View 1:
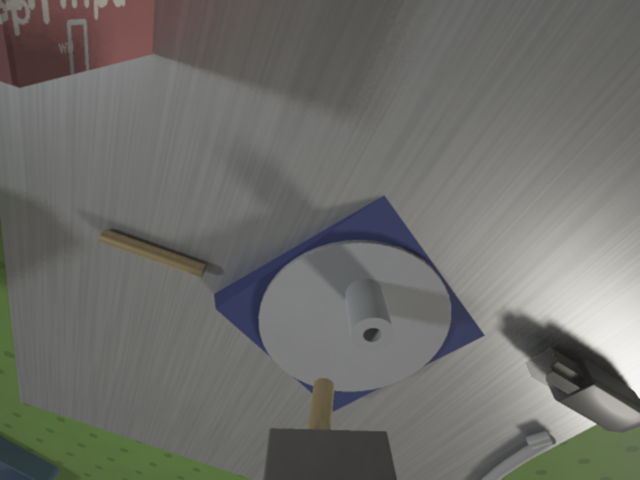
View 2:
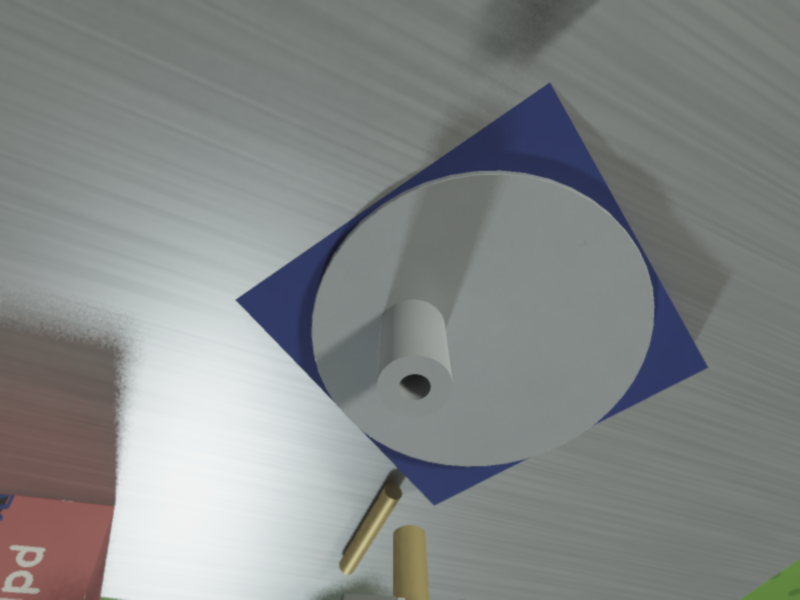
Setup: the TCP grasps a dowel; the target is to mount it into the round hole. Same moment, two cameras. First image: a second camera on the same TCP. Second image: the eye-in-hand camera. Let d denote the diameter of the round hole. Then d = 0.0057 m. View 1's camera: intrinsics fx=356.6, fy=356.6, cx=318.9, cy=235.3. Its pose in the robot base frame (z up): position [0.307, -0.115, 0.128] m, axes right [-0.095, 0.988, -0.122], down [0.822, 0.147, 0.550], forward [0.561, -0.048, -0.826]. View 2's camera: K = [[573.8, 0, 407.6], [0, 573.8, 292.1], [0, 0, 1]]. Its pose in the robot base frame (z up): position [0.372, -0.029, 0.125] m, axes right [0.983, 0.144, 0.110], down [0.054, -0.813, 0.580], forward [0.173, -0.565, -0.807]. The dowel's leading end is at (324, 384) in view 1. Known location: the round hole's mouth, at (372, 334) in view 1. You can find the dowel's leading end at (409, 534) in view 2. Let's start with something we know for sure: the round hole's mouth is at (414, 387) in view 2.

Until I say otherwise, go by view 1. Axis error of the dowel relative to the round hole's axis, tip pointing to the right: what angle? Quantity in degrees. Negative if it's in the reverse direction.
+7.1
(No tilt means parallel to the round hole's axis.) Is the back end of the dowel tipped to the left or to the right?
left
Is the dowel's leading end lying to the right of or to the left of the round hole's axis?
Left
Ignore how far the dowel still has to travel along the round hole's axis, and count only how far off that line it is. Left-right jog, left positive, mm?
-15.0 mm
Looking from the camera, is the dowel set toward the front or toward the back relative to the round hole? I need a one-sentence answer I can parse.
It is set toward the front.
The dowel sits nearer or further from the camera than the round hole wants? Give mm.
Nearer, 2.6 mm.
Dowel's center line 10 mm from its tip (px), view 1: (319, 421)
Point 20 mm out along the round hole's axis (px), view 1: (383, 390)
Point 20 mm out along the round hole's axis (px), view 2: (417, 470)
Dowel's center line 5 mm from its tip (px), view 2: (410, 564)
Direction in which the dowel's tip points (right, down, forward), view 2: [-0.03, -0.57, 0.82]
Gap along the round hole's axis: 18.7 mm
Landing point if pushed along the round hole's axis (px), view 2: (407, 452)
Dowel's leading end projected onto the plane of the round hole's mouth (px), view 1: (322, 333)
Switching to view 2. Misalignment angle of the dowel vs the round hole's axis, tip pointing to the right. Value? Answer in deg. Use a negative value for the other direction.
-0.7
